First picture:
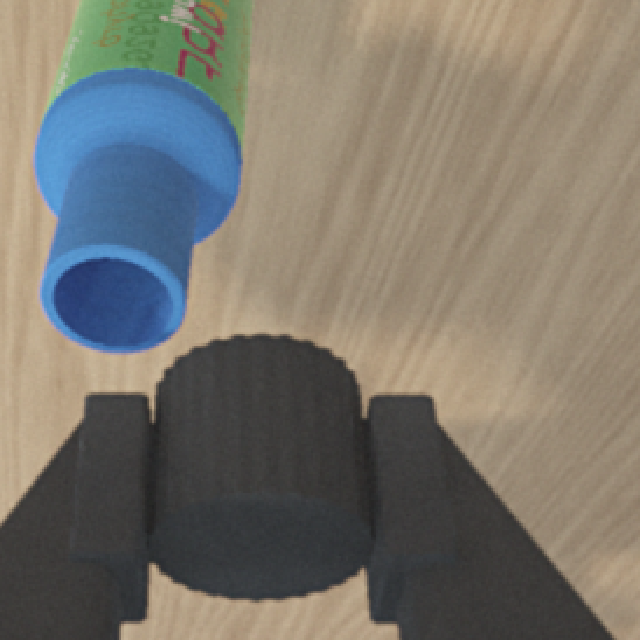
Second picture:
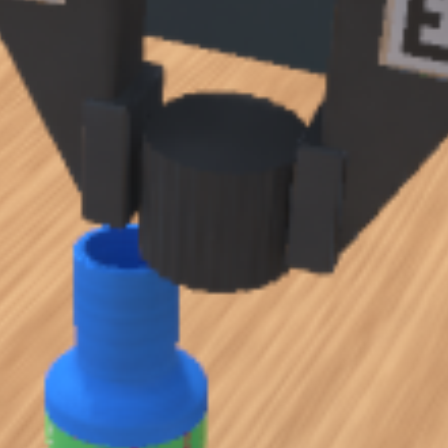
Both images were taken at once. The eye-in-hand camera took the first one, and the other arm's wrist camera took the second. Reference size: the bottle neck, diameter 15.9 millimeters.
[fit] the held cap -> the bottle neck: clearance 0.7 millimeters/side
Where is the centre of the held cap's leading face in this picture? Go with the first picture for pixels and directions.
(257, 398)

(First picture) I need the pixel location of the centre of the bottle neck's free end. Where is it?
(112, 304)

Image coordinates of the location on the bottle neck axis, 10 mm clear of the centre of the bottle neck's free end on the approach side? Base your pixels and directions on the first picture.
(100, 370)

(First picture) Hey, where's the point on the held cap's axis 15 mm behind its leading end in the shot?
(260, 521)

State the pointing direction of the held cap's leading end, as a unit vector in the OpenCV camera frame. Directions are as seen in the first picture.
[0.01, -0.78, 0.62]

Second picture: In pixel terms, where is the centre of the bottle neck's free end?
(127, 247)

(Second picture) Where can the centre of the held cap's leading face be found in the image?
(218, 246)

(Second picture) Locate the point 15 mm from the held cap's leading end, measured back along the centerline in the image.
(225, 152)

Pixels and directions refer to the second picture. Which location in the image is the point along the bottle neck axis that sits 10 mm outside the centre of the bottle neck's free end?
(128, 185)

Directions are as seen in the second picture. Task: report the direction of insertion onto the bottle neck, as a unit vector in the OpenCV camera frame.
[-0.08, 0.87, 0.49]

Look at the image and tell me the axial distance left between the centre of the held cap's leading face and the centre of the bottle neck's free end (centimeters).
0.66 cm

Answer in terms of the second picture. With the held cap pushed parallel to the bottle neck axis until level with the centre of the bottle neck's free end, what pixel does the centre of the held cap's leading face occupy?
(216, 288)

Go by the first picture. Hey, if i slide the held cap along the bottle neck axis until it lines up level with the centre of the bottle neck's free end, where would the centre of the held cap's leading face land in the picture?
(259, 355)

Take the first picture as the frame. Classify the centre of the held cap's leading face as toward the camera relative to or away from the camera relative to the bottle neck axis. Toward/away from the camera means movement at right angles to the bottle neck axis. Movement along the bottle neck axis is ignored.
away

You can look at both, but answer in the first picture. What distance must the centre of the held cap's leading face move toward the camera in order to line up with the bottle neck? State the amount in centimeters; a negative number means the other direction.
0.53

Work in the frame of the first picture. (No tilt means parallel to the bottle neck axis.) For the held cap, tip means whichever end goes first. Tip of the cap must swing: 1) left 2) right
2

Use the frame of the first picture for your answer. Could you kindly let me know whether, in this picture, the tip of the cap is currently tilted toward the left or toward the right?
The tip is tilted toward the left.

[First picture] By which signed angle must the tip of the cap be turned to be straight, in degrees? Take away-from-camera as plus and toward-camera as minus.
+6°
